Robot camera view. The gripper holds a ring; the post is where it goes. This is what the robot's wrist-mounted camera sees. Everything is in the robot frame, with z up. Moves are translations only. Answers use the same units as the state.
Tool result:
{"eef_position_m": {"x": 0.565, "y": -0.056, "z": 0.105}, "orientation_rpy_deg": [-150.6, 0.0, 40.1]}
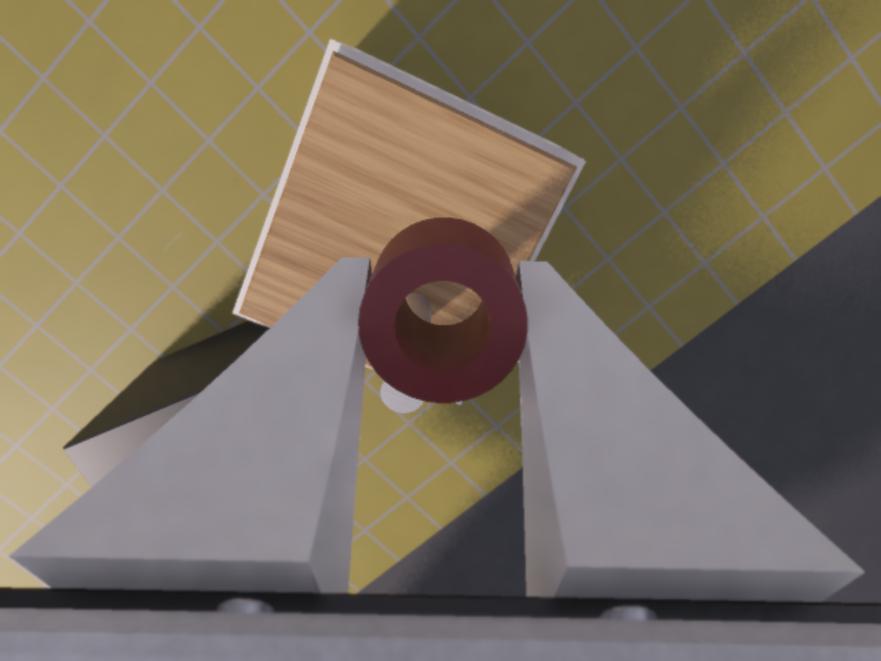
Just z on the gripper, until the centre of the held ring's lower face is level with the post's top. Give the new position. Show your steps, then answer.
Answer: Now at {"x": 0.565, "y": -0.056, "z": 0.105}
Move by {"x": 0.000, "y": 0.000, "z": -0.006}
x: 0.565 + 0.000 = 0.565
y: -0.056 + 0.000 = -0.056
z: 0.105 - 0.006 = 0.099
Answer: {"x": 0.565, "y": -0.056, "z": 0.099}

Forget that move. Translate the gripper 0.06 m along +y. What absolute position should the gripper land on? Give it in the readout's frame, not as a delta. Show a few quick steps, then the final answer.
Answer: Now at {"x": 0.565, "y": -0.056, "z": 0.105}
Move by {"x": 0.000, "y": 0.060, "z": 0.000}
x: 0.565 + 0.000 = 0.565
y: -0.056 + 0.060 = 0.004
z: 0.105 + 0.000 = 0.105
Answer: {"x": 0.565, "y": 0.004, "z": 0.105}

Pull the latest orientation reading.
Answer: [-150.6, 0.0, 40.1]
